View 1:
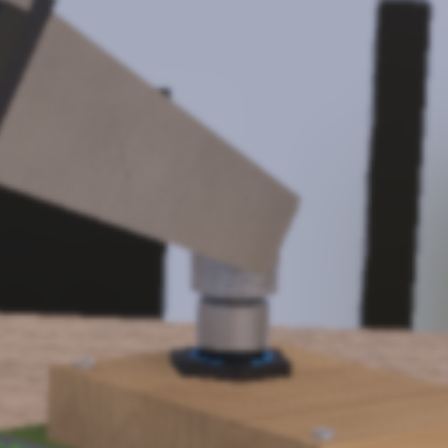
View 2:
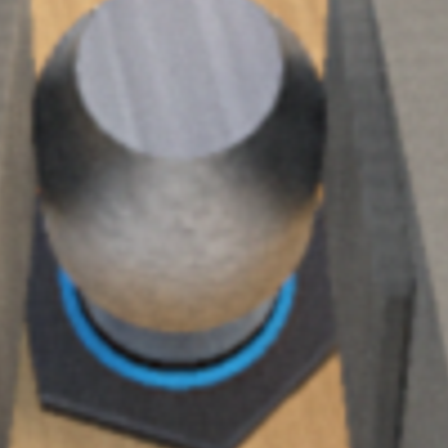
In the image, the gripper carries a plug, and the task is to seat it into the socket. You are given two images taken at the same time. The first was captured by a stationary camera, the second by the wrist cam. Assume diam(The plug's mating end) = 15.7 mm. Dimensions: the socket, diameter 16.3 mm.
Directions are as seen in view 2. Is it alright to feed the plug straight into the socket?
Yes. It's lined up and straight, so slide it straight in.
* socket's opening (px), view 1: (231, 354)
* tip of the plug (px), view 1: (231, 354)
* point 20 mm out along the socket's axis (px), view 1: (234, 263)
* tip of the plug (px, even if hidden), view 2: (179, 268)
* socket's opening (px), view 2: (177, 269)
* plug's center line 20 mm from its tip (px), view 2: (179, 163)
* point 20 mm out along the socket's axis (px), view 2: (177, 164)
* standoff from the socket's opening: 0.2 mm
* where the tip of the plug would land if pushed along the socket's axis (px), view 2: (179, 269)
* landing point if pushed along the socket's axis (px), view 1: (231, 355)
